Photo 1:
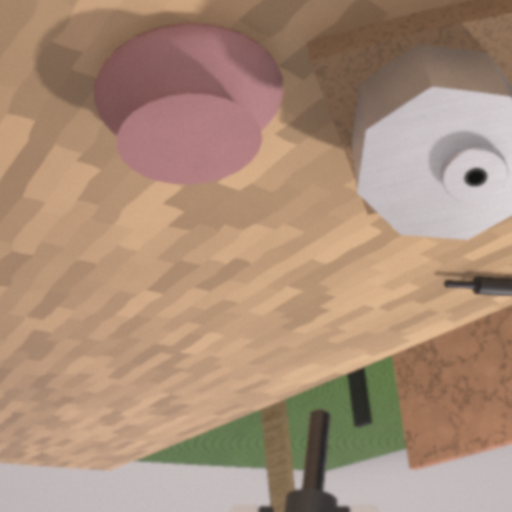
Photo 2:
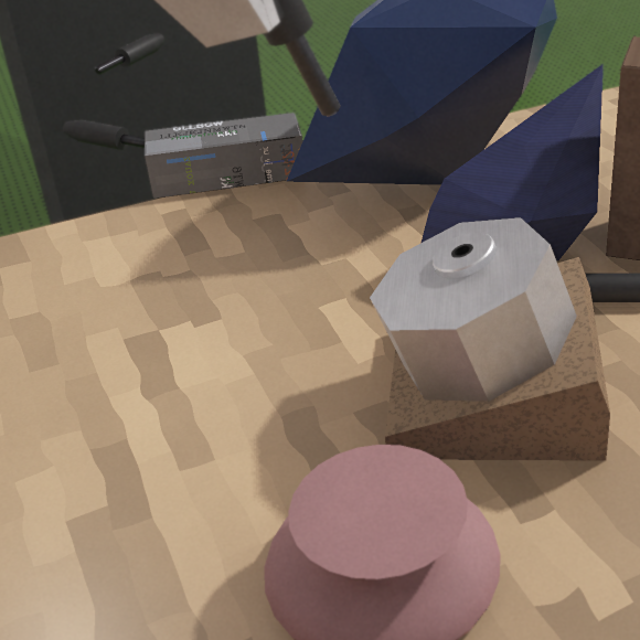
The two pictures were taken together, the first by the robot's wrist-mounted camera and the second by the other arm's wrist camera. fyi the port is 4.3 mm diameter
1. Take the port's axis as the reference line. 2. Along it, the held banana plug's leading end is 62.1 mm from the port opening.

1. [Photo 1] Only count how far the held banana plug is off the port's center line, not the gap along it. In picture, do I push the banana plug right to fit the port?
Yes

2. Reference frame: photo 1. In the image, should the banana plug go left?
No

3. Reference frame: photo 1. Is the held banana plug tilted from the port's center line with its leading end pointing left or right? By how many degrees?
Right, 6°

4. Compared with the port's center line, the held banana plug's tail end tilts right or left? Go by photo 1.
Left

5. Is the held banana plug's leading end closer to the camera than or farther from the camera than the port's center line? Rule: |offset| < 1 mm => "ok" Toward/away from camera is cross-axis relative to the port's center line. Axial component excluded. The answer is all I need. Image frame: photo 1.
ok
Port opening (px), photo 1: x=475, y=177
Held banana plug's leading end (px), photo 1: x=320, y=412
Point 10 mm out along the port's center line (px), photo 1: x=483, y=202
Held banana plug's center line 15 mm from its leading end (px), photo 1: x=313, y=484
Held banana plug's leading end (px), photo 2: x=332, y=112
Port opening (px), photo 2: x=462, y=250
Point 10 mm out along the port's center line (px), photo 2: x=448, y=219
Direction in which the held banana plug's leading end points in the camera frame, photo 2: [0.36, 0.73, 0.58]
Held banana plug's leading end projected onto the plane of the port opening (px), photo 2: x=444, y=349
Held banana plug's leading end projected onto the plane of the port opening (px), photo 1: x=316, y=203

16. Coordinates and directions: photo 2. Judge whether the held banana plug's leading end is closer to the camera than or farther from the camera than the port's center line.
Closer

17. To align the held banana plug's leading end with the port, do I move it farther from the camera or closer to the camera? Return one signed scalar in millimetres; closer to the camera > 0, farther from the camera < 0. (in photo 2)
-38.0
